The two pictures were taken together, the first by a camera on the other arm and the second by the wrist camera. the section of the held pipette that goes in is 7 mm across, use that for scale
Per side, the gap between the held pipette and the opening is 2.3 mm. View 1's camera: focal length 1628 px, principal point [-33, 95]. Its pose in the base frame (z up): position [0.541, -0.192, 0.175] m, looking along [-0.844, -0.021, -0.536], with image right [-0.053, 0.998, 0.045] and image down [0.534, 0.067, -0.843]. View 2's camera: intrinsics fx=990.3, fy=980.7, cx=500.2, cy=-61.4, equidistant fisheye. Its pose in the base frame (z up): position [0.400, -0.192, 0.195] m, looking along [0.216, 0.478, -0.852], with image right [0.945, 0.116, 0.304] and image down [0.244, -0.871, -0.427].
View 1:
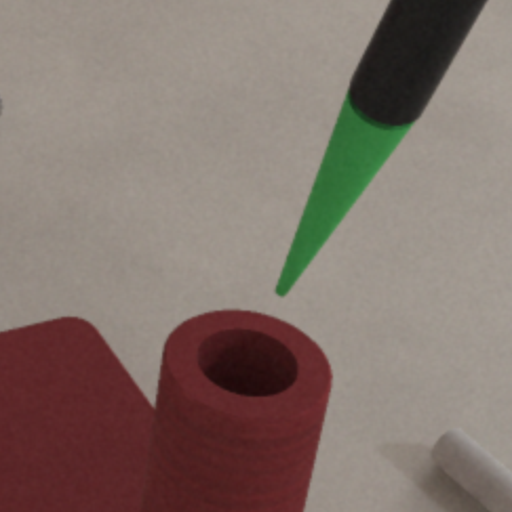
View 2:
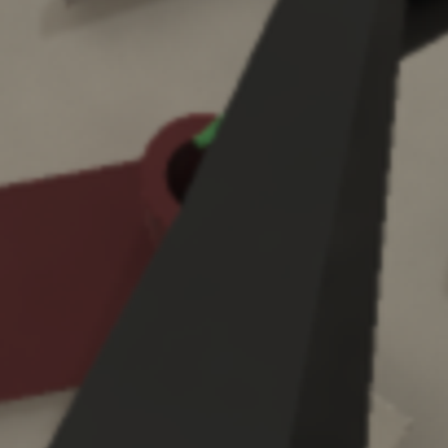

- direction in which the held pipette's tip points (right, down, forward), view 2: [-0.62, 0.40, 0.68]
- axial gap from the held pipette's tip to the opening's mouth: 9.5 mm
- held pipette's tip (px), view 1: [281, 291]
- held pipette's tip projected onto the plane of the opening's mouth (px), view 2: [198, 156]
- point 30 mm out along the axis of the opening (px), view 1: [286, 147]
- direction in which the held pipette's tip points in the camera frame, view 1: [-0.12, 0.60, 0.79]
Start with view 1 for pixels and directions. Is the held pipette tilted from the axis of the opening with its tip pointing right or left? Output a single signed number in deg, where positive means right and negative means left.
-10
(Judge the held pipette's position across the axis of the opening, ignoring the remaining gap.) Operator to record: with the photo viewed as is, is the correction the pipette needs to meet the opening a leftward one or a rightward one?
Leftward
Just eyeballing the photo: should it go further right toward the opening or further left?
It should go further left.
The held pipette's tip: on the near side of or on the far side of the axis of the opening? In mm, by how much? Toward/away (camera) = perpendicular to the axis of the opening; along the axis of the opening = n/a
far side, 2.0 mm
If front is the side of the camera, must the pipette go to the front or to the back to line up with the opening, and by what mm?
To the front, 2.0 mm.
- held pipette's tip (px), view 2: [200, 141]
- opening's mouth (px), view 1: [247, 362]
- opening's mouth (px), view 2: [204, 175]
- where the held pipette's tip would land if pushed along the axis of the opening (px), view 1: [268, 354]
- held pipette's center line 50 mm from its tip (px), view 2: [394, 21]
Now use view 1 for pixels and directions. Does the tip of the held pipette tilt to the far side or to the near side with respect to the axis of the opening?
far side
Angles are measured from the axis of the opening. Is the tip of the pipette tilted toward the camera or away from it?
away
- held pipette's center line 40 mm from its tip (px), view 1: [397, 75]
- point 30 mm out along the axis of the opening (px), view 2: [211, 124]
